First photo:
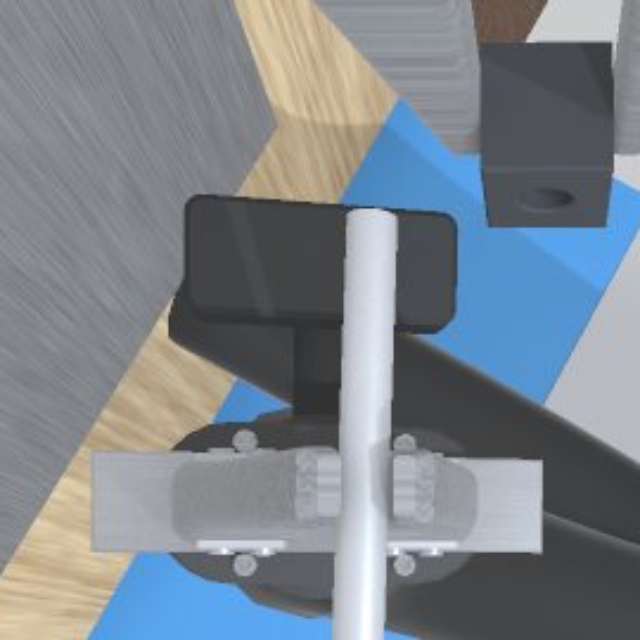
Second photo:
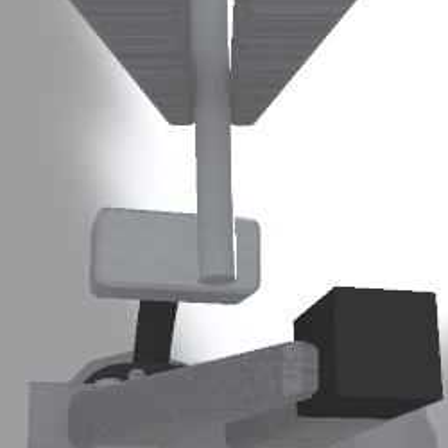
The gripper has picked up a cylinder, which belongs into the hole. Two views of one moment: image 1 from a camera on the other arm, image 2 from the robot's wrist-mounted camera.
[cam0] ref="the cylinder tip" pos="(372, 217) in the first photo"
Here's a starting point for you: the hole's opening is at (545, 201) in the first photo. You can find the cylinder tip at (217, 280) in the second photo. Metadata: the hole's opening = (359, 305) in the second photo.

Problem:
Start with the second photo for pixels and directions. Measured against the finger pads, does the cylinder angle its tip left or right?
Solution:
right

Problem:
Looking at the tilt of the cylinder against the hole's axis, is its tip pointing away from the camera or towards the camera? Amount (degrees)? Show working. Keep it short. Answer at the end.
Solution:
Tip at (217, 280)
30 mm back along its center line: (212, 102)
If it were straight, that would be at (214, 105)
The difference has a component of 3.4 px towards the camera
At about 3.24 px/mm, that's 3.4 / 3.24 = 1.0 mm
Its rear end leans asin(1.0 / 30) = 2° that way, so its tip points away from the camera
So: away, 2°

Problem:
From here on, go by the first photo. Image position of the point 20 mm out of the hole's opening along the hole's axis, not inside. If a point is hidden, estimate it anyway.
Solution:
(545, 356)

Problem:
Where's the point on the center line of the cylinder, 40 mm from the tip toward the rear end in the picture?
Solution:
(360, 553)

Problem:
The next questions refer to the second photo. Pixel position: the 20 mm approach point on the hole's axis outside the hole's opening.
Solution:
(353, 183)

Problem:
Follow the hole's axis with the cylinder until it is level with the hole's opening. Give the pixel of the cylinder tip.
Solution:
(218, 311)

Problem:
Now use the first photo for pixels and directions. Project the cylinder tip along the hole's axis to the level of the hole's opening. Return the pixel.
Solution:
(373, 177)

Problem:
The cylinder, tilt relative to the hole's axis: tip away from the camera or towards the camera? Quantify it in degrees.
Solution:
towards, 2°

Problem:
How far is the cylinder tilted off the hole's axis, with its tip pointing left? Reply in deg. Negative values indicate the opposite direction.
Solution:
-1

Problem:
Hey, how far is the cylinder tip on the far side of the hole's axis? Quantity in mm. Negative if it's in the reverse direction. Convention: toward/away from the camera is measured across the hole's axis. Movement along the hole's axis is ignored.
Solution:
-5.4
